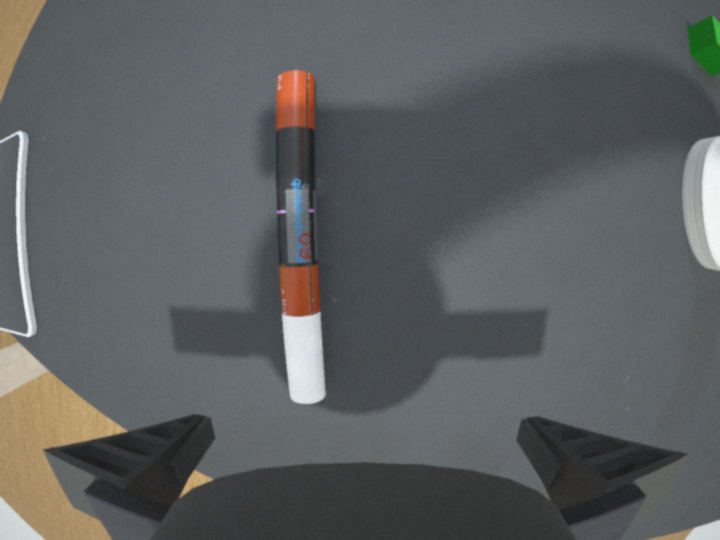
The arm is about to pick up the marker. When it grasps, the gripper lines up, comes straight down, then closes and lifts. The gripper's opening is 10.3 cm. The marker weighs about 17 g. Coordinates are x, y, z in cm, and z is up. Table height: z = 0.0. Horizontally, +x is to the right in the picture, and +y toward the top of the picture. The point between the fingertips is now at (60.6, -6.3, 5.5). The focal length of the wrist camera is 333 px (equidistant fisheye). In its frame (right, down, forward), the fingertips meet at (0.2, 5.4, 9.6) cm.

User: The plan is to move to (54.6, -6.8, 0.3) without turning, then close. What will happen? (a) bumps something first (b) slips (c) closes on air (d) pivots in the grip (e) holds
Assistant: e

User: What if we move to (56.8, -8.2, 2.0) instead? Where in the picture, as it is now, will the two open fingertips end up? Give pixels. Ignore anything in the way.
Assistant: (180, 408) and (397, 424)

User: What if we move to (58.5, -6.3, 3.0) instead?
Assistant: (194, 388) and (445, 398)
